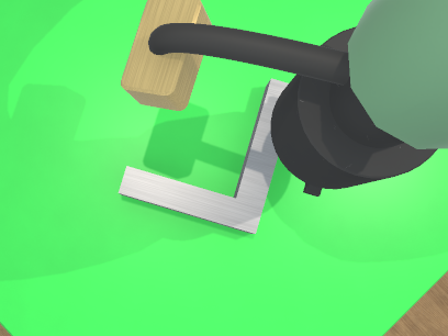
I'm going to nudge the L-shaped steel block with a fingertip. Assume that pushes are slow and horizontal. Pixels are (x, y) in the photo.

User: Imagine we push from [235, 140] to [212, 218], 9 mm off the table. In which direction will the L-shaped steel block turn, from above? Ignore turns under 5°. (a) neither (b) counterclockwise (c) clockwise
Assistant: a
